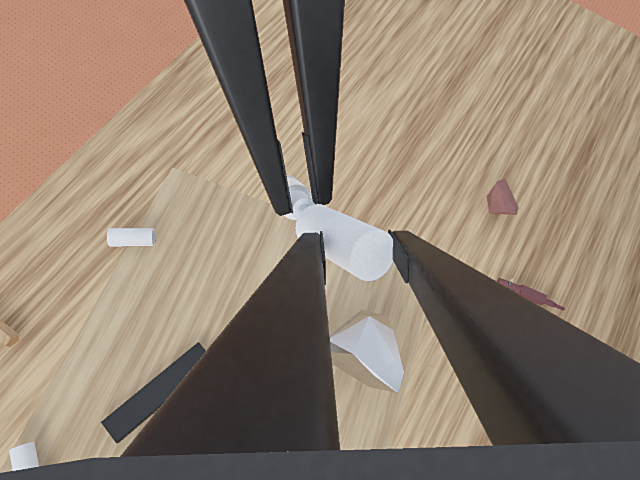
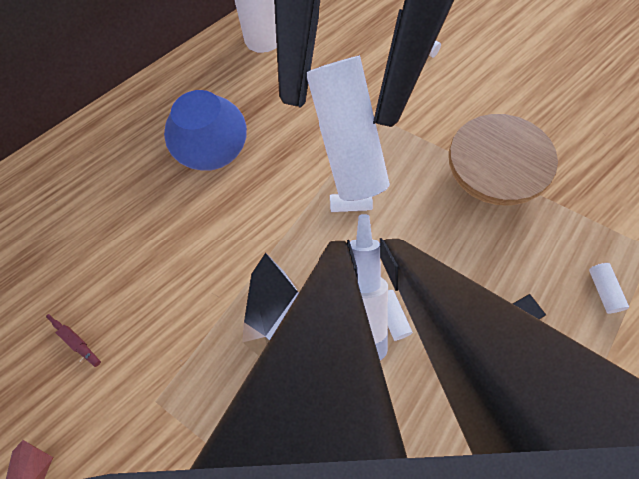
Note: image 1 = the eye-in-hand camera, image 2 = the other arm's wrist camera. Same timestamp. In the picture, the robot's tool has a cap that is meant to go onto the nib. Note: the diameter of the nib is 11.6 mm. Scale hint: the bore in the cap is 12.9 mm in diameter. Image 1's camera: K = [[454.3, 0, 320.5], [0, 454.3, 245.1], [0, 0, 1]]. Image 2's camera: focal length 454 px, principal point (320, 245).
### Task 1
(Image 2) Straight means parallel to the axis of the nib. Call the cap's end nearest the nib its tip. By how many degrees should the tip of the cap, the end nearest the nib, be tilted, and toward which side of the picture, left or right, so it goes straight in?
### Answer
13° to the left
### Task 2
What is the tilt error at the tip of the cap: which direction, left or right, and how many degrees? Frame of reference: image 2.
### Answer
Right, 13°
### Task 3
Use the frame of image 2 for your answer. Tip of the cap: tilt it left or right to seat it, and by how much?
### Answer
Left by 13°
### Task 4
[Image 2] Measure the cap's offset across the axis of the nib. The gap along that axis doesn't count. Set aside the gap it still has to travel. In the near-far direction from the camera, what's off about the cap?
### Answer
It's too far from the camera.
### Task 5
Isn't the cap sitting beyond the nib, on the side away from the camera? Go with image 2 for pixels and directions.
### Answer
Yes
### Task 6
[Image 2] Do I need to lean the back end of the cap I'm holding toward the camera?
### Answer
Yes.
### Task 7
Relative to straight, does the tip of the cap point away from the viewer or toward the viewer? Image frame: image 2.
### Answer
toward
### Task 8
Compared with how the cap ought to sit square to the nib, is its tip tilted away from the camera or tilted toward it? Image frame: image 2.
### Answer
Toward it
